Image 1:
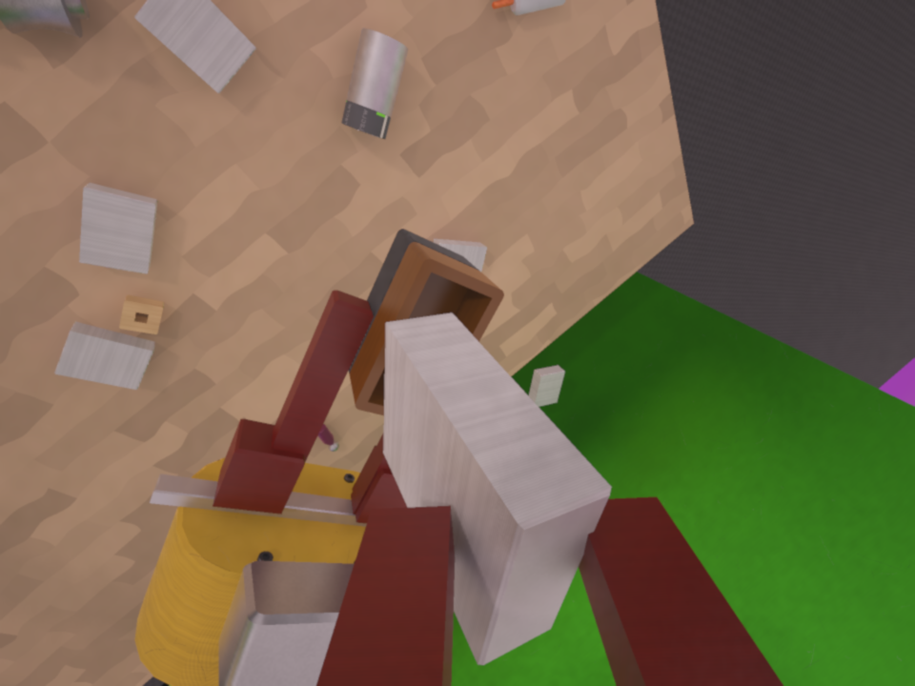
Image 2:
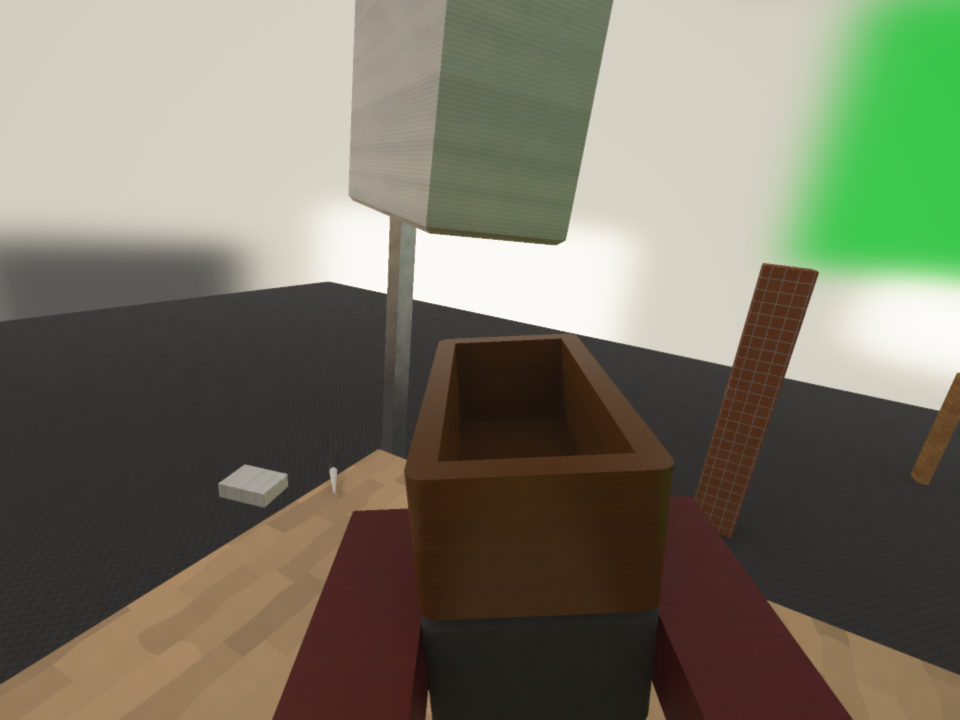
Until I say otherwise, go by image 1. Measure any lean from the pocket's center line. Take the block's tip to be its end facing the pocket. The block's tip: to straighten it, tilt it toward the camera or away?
Away, by 9°.

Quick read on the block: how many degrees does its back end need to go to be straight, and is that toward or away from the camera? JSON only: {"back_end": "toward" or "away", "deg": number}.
{"back_end": "toward", "deg": 9}

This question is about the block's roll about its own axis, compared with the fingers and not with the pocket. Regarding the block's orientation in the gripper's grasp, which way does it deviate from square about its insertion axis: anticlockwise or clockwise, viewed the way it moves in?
Clockwise

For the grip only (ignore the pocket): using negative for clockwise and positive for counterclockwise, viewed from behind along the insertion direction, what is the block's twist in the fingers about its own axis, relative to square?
-11°

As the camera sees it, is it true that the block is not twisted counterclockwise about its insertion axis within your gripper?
Yes

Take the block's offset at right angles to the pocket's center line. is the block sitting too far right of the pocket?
no

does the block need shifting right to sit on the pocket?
yes

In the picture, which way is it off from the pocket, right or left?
left

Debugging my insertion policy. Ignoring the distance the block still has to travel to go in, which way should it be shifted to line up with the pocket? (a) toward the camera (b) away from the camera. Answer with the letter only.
b

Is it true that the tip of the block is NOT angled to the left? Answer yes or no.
no

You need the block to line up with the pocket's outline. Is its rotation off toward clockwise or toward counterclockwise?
It's off toward counterclockwise.

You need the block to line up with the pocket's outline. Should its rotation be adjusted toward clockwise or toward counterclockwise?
It should be adjusted toward clockwise.
